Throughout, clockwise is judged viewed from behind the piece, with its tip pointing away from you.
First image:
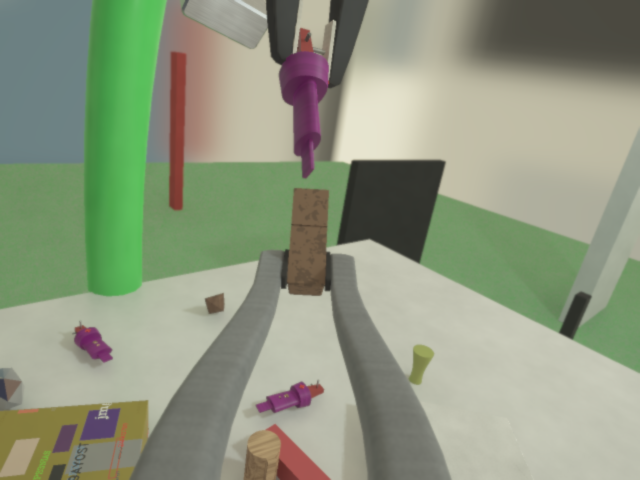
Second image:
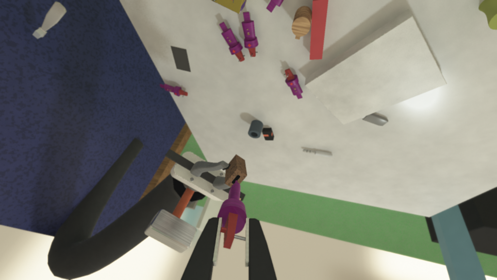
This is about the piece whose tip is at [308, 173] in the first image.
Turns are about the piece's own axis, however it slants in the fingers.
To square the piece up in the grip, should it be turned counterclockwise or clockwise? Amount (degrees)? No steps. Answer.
counterclockwise, 15°
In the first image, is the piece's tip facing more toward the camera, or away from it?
toward
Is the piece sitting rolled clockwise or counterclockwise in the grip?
clockwise
